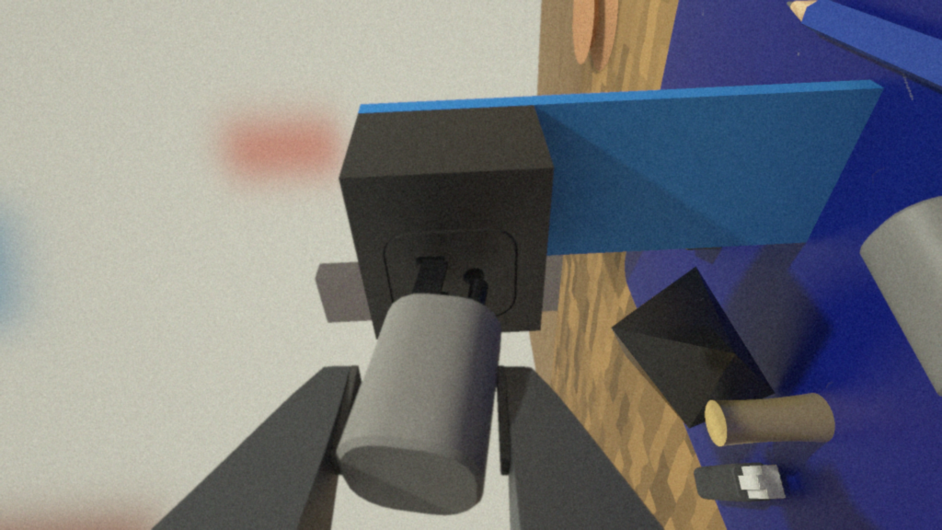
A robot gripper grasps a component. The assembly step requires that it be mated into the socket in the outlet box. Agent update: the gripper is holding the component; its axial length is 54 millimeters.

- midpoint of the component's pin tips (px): (456, 282)
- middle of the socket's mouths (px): (452, 278)
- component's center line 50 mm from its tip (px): (413, 463)
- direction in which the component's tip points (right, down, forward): [0.13, -0.63, 0.77]
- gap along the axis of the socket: 4 mm
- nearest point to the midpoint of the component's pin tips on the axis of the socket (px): (452, 289)
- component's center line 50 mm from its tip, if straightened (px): (461, 468)
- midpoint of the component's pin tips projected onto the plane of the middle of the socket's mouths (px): (456, 271)

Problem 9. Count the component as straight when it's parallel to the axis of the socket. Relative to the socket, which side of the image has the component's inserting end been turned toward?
Right

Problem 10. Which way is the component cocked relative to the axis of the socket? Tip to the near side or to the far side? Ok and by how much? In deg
far side, 1 degree

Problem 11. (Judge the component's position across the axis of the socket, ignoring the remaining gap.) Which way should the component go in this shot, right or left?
It should go left.

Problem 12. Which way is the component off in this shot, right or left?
It's off to the right.

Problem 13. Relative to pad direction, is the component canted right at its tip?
yes

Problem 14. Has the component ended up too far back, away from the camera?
No

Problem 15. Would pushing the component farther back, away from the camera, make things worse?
No
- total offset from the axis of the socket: 3 mm
